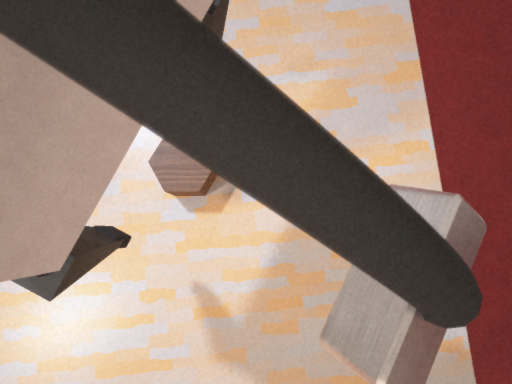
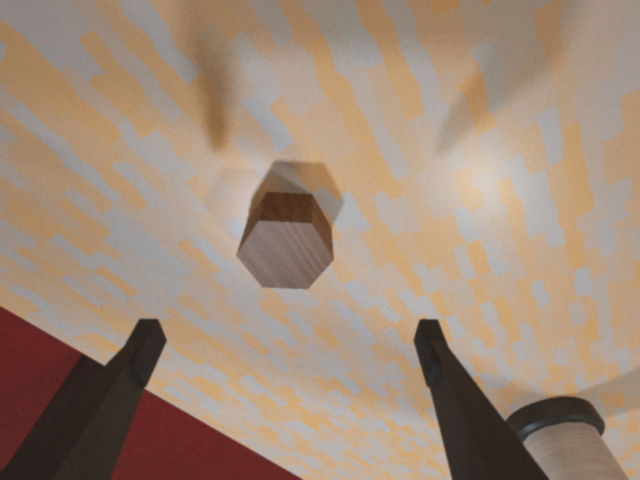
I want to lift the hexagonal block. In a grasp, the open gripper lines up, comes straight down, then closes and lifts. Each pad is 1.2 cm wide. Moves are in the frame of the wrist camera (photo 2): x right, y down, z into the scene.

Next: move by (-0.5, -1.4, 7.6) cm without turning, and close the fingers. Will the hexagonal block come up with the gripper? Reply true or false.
false

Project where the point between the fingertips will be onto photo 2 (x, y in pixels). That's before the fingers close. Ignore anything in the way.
(293, 276)

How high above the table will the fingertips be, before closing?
1.3 cm
